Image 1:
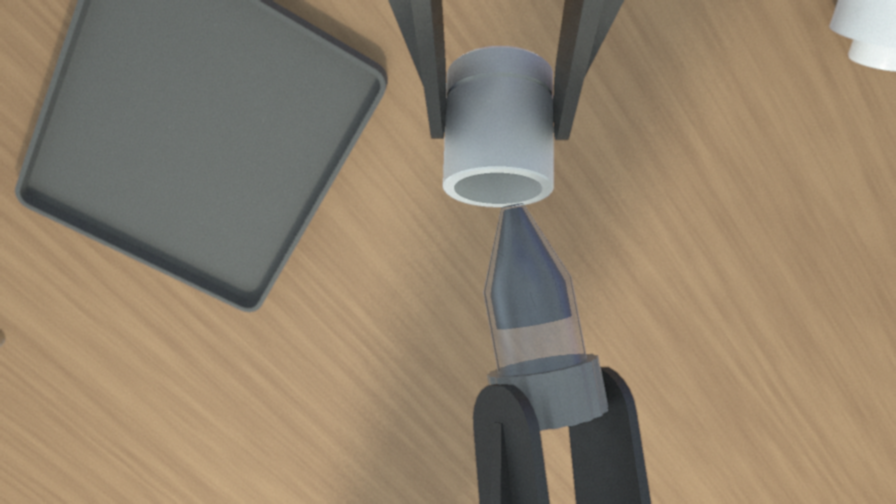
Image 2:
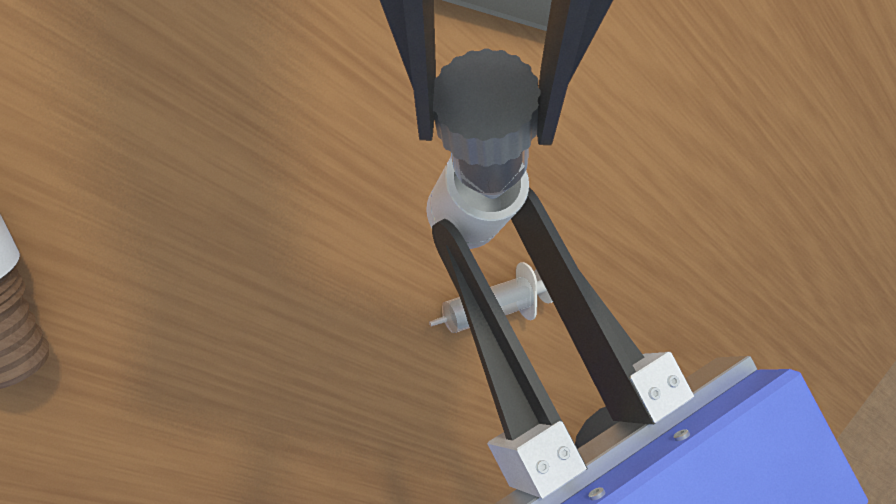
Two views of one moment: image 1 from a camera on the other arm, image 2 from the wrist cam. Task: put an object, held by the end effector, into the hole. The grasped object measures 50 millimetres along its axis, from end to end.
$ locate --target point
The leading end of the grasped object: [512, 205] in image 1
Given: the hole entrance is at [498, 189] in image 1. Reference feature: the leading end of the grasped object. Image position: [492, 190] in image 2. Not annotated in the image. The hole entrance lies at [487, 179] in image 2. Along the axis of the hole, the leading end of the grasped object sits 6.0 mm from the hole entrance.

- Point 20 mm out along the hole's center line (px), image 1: [496, 268]
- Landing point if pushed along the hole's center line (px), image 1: [512, 181]

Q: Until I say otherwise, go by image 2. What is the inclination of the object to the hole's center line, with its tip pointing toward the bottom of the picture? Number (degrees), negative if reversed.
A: 6

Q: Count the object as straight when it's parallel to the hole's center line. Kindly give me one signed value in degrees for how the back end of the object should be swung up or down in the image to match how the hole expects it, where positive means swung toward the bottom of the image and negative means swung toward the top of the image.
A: +6°

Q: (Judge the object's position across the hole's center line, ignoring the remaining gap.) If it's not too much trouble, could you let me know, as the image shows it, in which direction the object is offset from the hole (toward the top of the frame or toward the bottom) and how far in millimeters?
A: Toward the bottom of the frame, 6.2 mm

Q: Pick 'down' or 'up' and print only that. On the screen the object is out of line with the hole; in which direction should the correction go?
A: up
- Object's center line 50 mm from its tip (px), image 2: [485, 93]

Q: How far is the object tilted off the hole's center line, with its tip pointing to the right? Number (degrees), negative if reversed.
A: 17

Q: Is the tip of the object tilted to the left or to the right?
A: The tip is tilted to the right.
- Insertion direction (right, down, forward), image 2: [-0.22, 0.28, 0.93]
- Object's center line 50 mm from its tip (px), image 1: [551, 415]
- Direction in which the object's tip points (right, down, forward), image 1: [-0.18, -0.98, 0.03]
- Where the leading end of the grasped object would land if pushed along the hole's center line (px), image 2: [487, 197]

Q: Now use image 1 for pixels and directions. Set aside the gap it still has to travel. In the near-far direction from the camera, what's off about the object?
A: It's too near the camera.

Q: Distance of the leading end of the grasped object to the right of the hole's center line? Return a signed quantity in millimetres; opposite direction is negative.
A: 3.5

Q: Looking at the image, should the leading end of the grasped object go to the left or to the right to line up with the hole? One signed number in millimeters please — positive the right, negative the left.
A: -3.5
